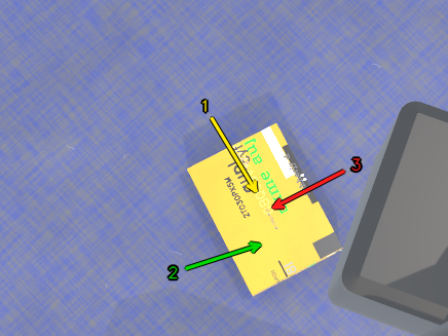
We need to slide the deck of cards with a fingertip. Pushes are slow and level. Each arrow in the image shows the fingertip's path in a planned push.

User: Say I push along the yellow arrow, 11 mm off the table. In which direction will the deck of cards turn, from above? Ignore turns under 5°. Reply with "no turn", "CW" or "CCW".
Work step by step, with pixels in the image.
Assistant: The push goes from (211, 118) to (255, 190).
In the image, it goes mostly down.
The center of mass is at (264, 210).
The push's line passes through the center of mass.
Pushing down, through the center of mass, slides it with almost no turn.
Answer: no turn
